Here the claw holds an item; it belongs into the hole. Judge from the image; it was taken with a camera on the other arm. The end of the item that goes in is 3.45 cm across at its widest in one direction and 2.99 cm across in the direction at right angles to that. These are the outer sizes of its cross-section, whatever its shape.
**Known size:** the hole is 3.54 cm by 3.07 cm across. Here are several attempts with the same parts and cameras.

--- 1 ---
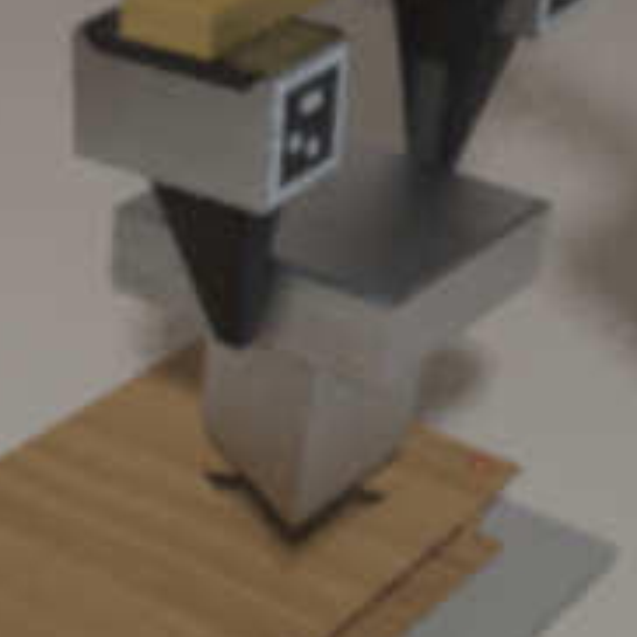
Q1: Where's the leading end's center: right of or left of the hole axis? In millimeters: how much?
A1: 0 mm

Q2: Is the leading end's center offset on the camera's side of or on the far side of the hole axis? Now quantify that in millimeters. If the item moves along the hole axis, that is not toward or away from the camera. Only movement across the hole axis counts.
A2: 0 mm

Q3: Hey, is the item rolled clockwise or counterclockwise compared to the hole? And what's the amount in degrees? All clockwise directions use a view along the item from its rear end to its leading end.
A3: 0°

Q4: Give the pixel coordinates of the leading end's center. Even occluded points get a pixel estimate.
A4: (299, 461)

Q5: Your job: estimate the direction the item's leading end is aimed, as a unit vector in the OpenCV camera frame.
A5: [-0.04, 0.78, 0.63]

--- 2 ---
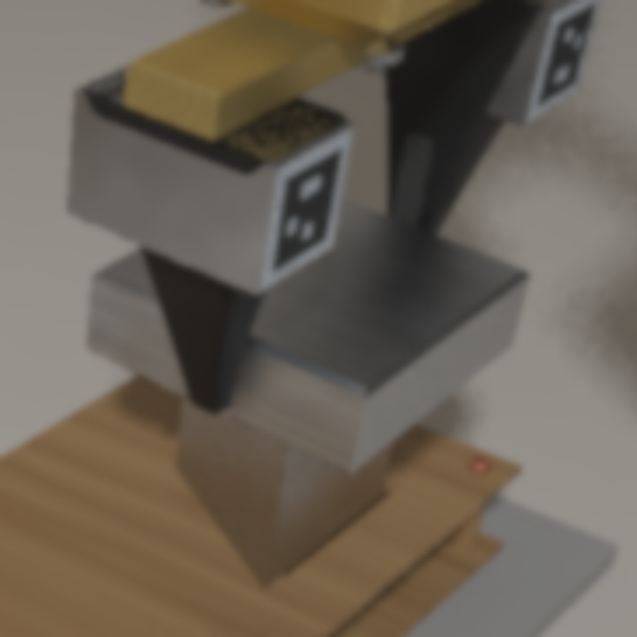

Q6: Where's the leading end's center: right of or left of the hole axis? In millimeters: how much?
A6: Left, 3 mm

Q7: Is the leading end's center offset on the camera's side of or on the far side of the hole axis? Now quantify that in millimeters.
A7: Camera's side, 5 mm

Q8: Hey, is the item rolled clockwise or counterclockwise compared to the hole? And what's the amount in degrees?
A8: 0°

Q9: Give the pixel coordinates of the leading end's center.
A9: (273, 515)

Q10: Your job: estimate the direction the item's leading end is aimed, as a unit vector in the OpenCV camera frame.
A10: [-0.05, 0.74, 0.67]

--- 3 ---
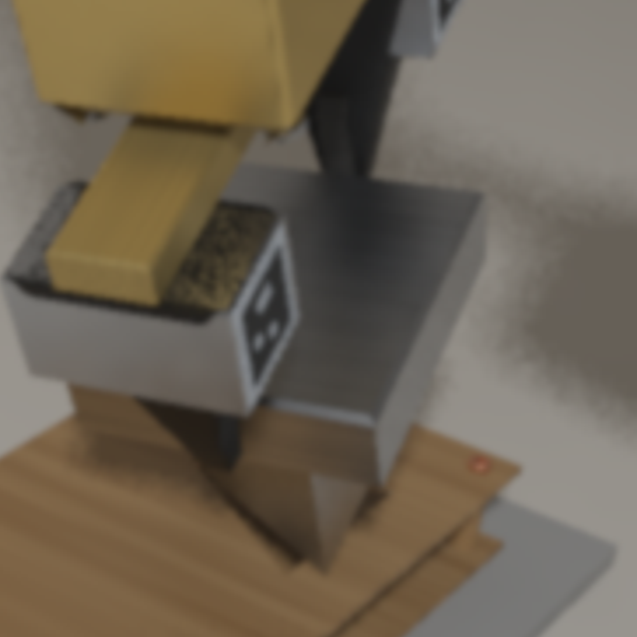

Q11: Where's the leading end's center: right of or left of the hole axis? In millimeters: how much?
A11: Right, 1 mm

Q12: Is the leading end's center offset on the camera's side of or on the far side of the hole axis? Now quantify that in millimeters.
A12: Camera's side, 2 mm

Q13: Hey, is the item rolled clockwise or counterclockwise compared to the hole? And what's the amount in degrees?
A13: Counterclockwise, 12°

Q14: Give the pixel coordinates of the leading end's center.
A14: (305, 482)

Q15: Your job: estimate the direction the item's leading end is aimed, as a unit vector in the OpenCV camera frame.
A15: [0.22, 0.57, 0.79]

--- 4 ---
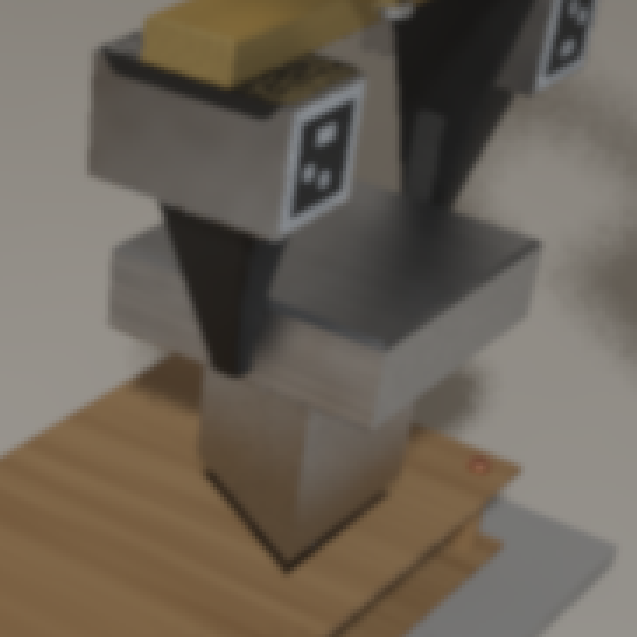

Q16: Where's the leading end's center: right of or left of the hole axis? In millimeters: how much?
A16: 0 mm

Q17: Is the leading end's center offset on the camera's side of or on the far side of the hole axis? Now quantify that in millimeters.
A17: 0 mm

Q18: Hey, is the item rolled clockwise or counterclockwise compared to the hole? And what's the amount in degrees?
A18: 0°

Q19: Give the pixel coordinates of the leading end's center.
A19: (295, 494)

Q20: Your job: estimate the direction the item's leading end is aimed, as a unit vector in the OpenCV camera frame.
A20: [-0.03, 0.78, 0.63]

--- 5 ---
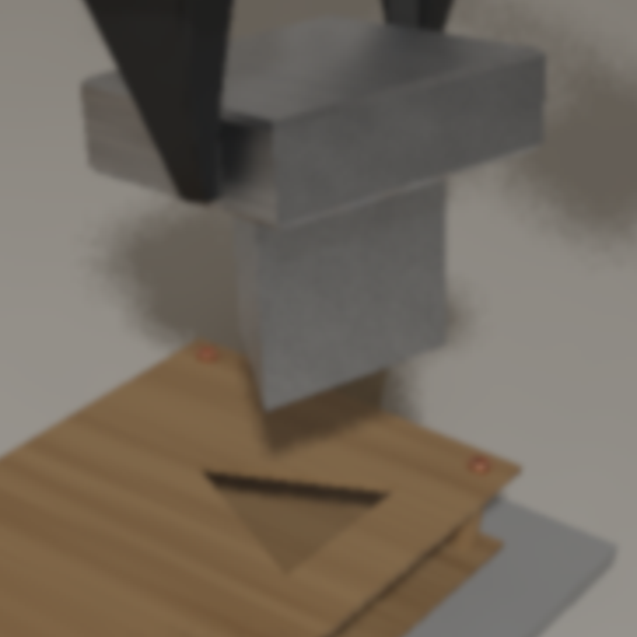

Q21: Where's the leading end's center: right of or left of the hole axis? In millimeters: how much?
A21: 0 mm

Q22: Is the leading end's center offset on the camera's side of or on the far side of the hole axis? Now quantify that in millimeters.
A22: Camera's side, 2 mm

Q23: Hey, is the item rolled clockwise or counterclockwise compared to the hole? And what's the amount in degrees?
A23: Clockwise, 19°

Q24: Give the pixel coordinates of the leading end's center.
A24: (316, 360)

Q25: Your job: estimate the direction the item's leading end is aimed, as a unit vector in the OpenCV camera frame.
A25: [0.12, 0.85, 0.52]

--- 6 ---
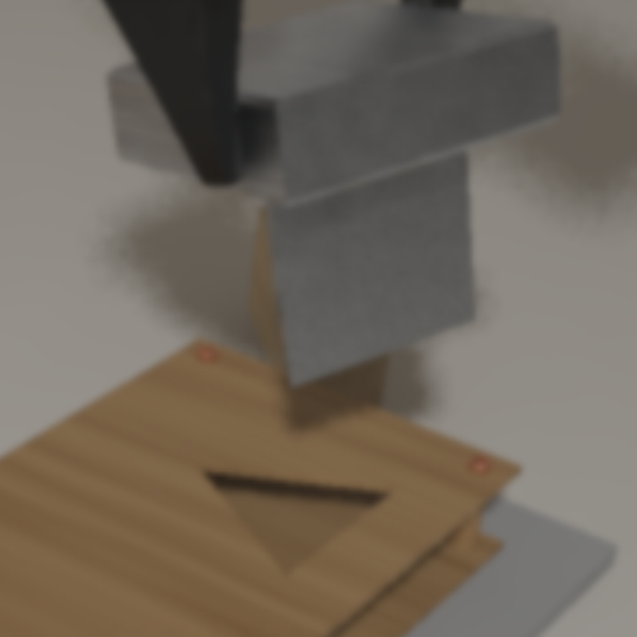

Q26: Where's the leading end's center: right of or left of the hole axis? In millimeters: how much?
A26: Right, 4 mm

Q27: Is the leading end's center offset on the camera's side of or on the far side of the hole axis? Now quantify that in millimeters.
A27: Far side, 5 mm

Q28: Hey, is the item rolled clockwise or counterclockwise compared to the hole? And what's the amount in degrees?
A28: Clockwise, 23°

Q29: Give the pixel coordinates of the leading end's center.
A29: (346, 338)

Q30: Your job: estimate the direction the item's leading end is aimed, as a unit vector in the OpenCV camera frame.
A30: [0.17, 0.85, 0.49]

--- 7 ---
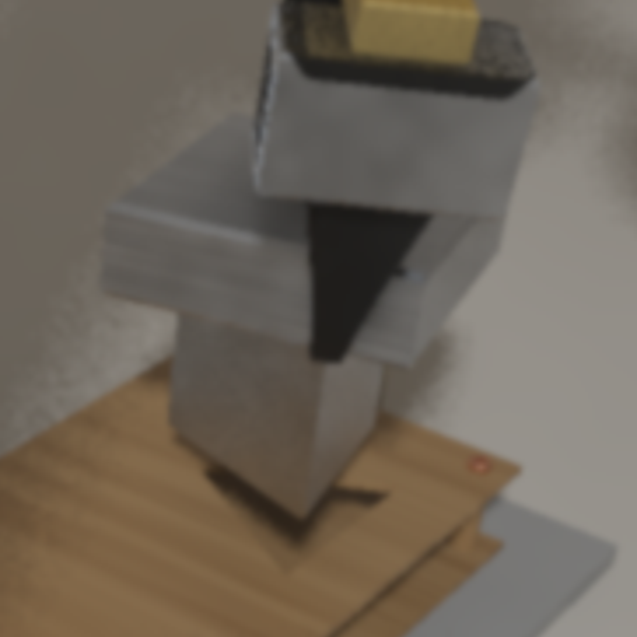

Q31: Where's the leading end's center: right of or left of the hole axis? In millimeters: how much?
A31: Left, 3 mm

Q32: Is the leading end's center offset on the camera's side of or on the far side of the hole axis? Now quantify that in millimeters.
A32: Camera's side, 3 mm

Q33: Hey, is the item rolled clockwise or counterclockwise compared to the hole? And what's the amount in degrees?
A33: Counterclockwise, 13°

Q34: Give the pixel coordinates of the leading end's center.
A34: (280, 454)

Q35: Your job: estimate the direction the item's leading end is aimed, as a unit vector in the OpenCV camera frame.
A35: [-0.05, 0.80, 0.60]
